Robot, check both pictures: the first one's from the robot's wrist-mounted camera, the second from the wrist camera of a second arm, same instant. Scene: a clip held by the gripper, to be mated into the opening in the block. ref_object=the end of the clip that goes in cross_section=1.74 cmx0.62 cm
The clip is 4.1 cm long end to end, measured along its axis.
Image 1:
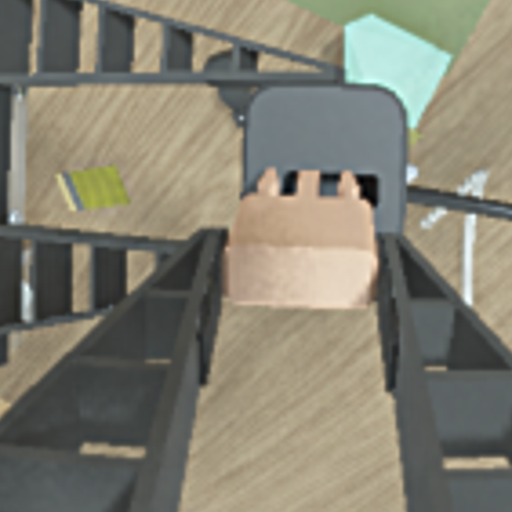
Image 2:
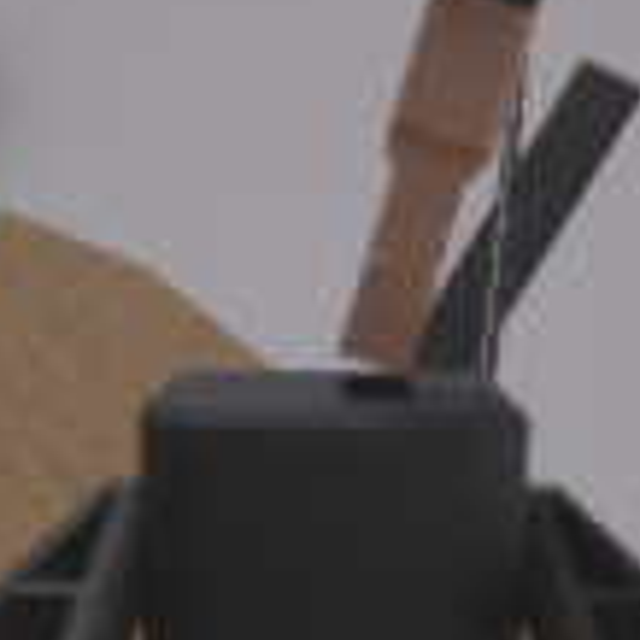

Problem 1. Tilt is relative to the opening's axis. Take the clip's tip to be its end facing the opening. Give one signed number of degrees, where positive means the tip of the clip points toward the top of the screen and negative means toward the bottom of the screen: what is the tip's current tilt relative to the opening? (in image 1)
17
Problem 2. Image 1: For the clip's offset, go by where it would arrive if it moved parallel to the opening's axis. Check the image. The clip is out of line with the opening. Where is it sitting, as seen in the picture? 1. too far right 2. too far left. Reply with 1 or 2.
2
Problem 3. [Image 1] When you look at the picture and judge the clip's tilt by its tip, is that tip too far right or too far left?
The tip is too far left.
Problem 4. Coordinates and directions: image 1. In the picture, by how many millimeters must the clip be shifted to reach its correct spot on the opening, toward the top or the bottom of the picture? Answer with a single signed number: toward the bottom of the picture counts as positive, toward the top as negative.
+0.9 mm
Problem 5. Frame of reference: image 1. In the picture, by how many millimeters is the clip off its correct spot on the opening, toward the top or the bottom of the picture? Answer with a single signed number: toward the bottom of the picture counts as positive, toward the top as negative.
-0.9 mm
